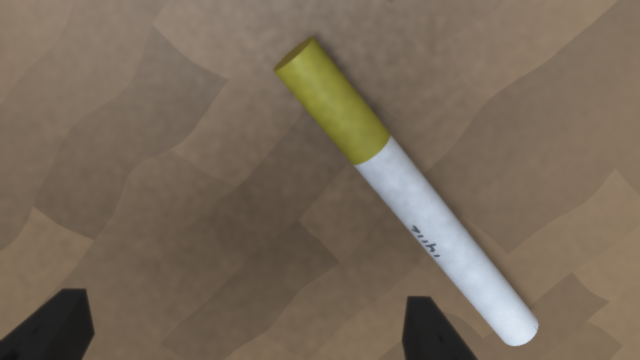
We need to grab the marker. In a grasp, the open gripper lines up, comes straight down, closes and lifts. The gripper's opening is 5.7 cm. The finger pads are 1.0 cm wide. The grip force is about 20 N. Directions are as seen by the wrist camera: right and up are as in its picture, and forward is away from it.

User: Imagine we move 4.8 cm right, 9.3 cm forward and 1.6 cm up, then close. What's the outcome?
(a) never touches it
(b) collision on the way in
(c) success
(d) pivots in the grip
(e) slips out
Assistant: c

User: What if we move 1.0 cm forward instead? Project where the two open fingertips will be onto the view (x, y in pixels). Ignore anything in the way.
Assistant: (112, 298) and (396, 305)

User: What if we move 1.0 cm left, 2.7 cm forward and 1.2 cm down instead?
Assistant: (100, 332) and (345, 337)

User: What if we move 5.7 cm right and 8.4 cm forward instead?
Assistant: (364, 250) and (530, 254)
